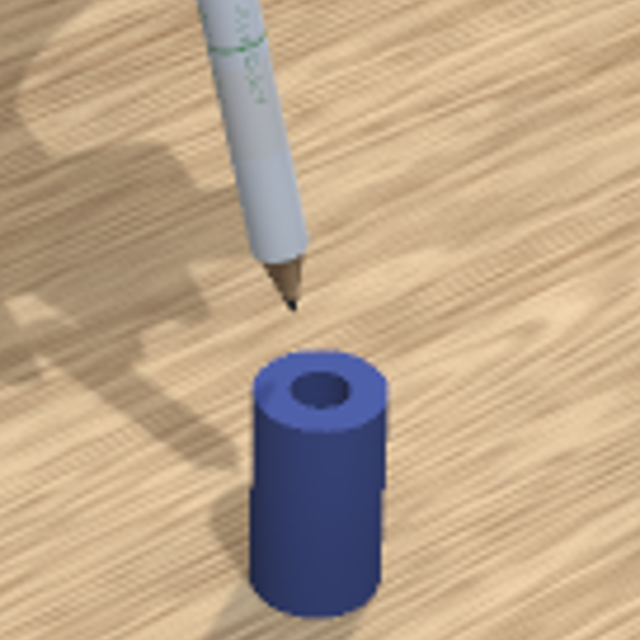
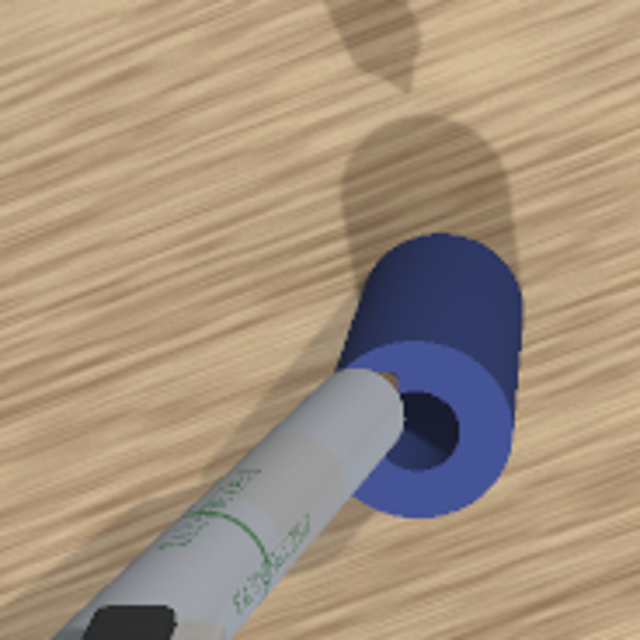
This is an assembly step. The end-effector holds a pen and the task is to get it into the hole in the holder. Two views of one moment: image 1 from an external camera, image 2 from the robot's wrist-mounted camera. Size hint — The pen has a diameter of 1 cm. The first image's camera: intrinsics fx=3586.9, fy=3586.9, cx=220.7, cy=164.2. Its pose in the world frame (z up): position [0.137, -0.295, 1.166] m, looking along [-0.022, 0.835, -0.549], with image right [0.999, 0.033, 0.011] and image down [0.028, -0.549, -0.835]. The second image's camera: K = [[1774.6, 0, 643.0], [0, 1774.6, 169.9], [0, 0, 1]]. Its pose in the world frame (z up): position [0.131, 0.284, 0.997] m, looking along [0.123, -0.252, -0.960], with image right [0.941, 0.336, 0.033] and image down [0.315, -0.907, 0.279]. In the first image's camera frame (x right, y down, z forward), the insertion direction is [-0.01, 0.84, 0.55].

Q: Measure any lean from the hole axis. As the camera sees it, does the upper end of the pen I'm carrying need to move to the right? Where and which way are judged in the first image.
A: Yes
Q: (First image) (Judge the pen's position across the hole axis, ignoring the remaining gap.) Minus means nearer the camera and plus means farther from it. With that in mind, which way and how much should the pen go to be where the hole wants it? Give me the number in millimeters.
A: -10 mm
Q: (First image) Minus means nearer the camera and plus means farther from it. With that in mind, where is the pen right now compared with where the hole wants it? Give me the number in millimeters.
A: +10 mm
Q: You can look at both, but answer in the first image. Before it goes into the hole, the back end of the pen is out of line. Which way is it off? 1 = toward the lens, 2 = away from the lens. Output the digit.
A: 2
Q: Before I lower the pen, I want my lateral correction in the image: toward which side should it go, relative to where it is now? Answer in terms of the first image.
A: The right.
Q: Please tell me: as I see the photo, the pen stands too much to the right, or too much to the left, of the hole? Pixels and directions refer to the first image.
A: Too much to the left
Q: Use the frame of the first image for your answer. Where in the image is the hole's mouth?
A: (320, 389)
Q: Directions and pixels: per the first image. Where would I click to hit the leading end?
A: (293, 310)
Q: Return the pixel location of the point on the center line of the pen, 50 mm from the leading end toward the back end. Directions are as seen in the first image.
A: (240, 59)
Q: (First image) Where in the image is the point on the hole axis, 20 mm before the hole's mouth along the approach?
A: (324, 293)
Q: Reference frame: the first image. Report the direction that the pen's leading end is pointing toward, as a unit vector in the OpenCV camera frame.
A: [0.18, 0.84, 0.51]
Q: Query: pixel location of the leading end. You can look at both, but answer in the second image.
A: (393, 376)
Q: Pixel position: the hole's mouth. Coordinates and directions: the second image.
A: (416, 431)
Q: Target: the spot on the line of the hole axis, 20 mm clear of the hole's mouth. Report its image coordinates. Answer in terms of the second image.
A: (400, 508)
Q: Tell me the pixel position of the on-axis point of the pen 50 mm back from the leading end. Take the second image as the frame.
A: (231, 548)
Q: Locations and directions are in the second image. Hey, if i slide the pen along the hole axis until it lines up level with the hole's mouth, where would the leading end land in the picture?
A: (401, 346)
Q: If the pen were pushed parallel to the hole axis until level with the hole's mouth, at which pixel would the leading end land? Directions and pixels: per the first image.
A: (292, 354)
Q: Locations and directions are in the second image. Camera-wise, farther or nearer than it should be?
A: Nearer
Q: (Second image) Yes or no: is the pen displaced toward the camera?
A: Yes
